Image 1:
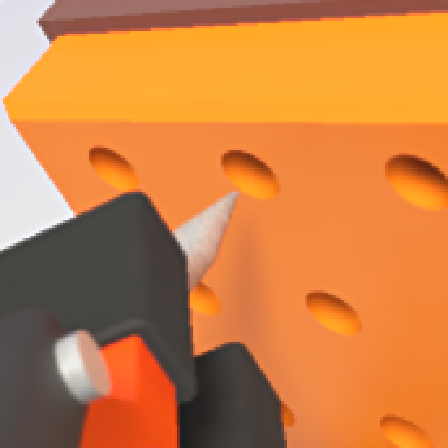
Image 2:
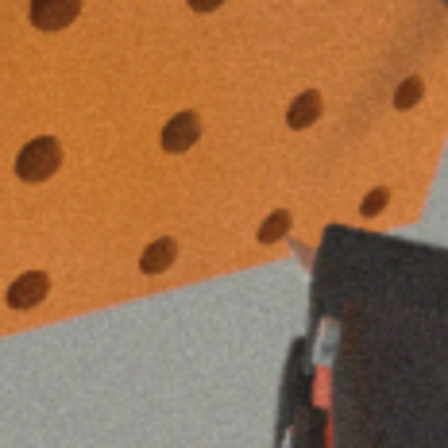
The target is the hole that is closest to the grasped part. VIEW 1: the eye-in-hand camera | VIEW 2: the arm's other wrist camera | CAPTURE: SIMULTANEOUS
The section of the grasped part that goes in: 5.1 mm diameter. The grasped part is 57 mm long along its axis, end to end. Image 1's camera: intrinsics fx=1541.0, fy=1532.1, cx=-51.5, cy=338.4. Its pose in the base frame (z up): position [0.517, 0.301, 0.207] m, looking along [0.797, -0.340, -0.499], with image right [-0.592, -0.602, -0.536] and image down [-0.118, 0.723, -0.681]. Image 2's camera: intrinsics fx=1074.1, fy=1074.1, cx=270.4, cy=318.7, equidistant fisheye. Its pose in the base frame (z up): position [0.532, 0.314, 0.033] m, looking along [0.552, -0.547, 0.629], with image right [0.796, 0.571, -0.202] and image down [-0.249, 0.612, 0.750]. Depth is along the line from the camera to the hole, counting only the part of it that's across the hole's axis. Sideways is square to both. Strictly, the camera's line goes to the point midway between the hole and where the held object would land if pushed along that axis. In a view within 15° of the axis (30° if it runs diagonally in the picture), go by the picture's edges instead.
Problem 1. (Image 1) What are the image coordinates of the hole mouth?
[250, 174]
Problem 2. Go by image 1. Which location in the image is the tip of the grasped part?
[235, 193]
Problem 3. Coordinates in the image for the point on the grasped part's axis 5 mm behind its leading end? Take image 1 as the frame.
[208, 228]
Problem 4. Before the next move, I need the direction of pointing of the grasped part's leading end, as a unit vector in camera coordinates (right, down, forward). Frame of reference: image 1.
[0.60, -0.72, 0.34]
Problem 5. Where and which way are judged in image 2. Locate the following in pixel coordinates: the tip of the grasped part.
[286, 237]
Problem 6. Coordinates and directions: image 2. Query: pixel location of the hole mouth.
[275, 226]
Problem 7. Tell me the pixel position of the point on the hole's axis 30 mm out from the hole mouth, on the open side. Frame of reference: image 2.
[402, 352]
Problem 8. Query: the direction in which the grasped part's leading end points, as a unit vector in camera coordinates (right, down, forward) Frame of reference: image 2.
[-0.57, -0.61, 0.55]
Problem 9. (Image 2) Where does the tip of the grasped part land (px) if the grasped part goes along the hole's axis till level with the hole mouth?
[275, 226]
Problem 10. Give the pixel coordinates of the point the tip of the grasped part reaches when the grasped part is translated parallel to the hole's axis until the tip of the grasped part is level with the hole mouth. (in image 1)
[250, 174]
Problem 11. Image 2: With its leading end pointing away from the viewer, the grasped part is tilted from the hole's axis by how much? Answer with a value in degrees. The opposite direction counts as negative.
0
